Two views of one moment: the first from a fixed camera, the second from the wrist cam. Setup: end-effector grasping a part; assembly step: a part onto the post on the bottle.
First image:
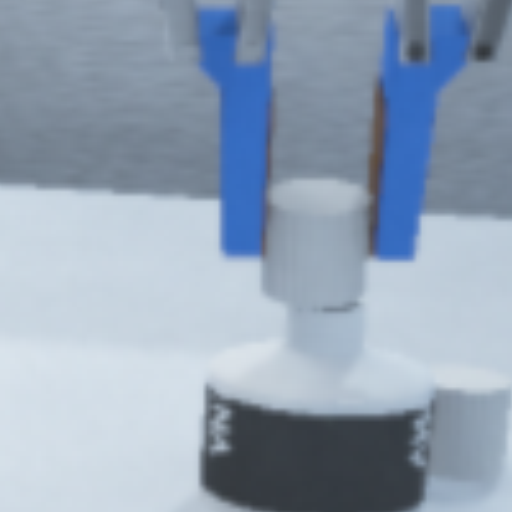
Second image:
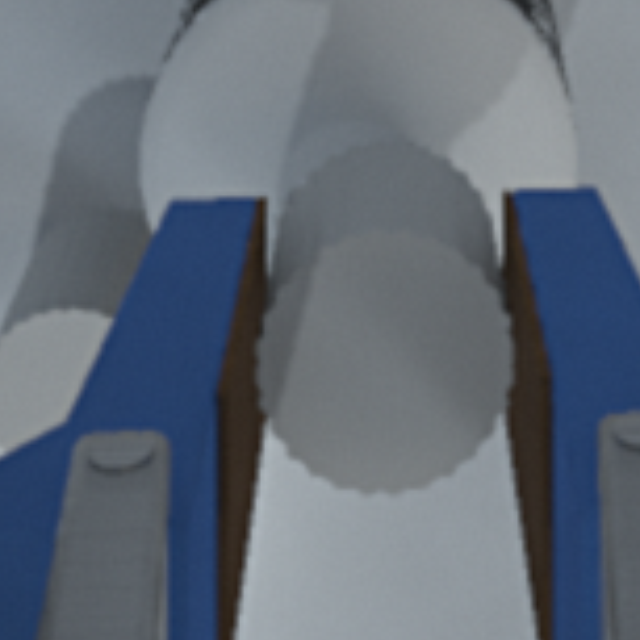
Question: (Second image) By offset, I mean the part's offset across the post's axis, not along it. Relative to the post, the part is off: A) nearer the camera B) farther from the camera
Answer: A

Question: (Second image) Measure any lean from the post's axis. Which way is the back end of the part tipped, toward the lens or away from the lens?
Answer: Toward the lens

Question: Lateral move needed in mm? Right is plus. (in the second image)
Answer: -3.9 mm

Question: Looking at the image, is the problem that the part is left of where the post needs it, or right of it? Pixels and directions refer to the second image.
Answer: It's right of it.
